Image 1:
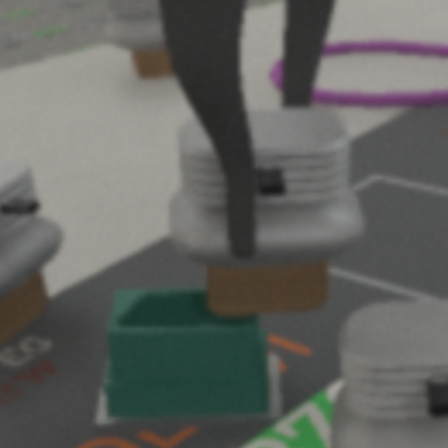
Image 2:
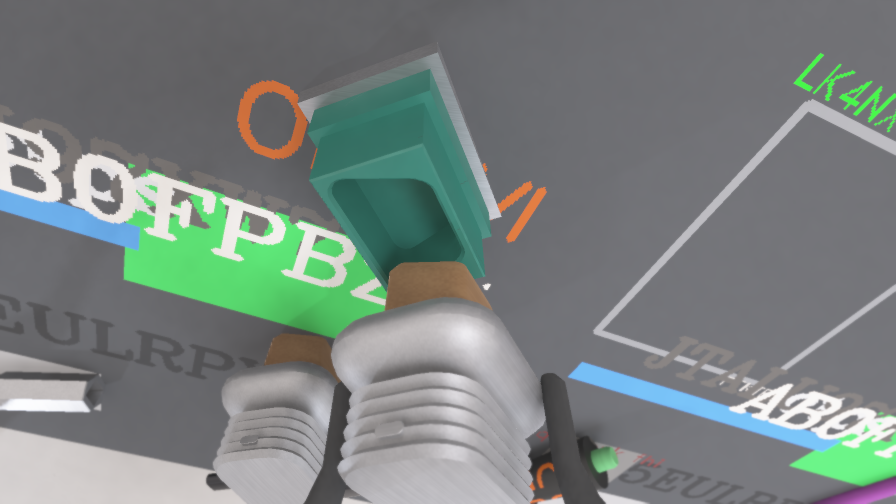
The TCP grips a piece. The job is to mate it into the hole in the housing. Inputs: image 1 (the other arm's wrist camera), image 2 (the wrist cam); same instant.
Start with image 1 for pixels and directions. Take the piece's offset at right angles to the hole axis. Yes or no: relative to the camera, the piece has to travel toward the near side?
Yes
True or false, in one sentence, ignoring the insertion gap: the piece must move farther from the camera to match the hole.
False, it must not move farther from the camera.
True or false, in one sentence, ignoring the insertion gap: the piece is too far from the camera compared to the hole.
True, it is too far from the camera.
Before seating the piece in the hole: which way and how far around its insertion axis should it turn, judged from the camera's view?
clockwise 4°
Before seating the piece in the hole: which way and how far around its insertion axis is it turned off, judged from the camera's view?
counterclockwise 4°
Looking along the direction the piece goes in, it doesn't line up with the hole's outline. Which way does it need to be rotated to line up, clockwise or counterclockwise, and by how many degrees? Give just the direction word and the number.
clockwise 4
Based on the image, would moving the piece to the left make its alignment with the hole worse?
No
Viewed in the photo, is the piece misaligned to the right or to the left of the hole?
Right
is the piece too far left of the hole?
no
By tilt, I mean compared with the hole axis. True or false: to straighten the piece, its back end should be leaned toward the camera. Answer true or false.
false
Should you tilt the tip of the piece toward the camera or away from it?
toward
